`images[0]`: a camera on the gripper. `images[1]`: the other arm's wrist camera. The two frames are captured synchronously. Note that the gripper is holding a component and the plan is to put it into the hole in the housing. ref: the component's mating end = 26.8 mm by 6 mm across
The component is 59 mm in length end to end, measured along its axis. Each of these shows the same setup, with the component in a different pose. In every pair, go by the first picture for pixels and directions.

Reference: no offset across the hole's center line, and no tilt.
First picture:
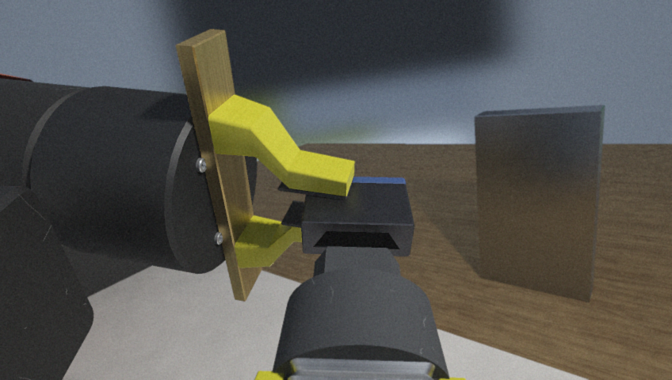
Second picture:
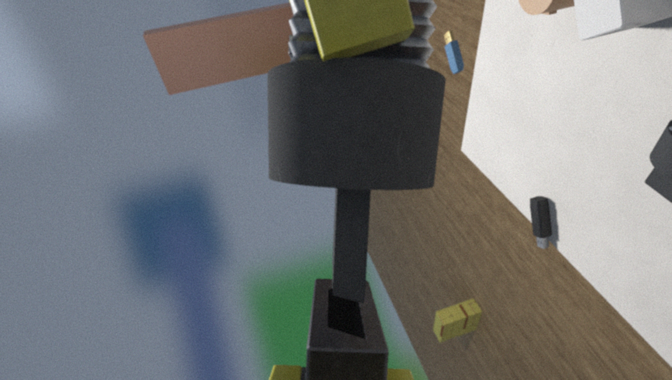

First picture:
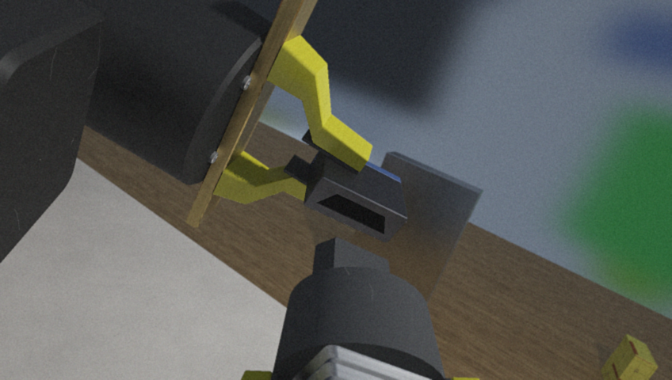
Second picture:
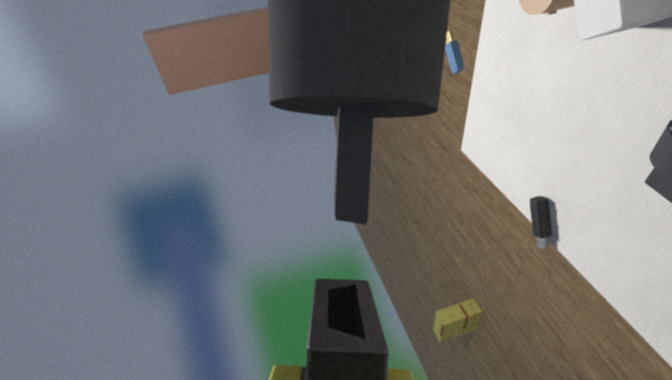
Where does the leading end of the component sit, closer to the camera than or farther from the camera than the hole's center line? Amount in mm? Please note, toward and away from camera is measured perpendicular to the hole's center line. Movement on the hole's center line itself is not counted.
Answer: 0 mm
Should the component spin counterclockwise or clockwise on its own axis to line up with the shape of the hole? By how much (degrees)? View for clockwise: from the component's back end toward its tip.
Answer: 0°
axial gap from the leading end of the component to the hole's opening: 21 mm
